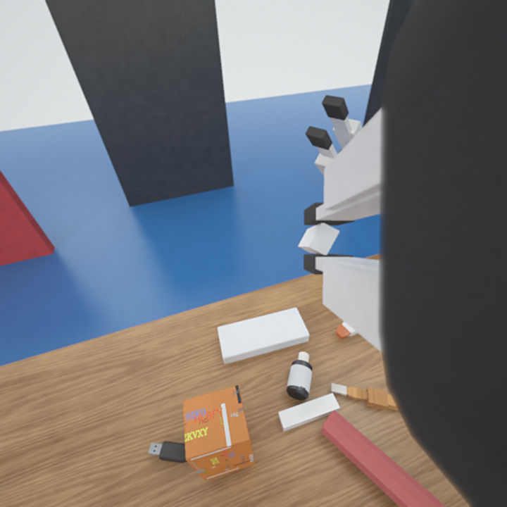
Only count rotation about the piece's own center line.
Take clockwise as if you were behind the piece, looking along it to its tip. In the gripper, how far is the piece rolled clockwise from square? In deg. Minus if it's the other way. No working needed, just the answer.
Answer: +28
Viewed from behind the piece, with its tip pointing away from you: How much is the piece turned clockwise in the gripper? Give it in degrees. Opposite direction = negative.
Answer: +28
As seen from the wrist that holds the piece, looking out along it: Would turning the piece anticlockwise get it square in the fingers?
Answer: yes
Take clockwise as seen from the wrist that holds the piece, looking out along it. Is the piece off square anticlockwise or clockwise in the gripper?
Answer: clockwise
